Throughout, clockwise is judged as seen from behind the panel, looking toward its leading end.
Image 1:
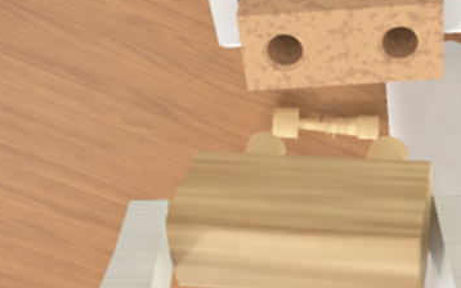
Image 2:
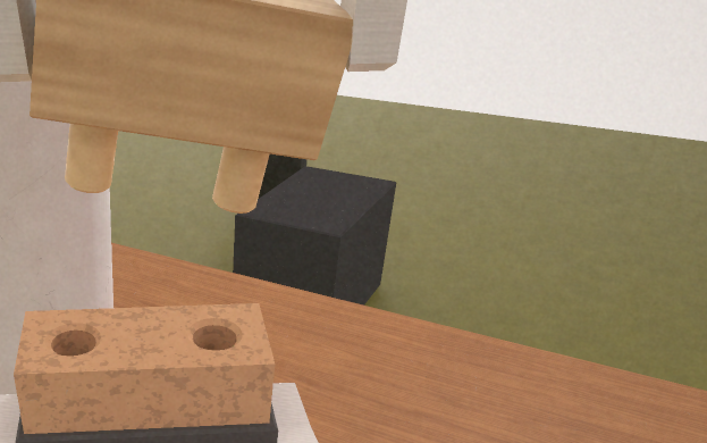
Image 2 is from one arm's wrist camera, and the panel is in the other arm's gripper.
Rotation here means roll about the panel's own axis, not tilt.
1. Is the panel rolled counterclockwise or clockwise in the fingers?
Counterclockwise
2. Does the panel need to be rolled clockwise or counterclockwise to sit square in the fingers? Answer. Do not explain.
Clockwise
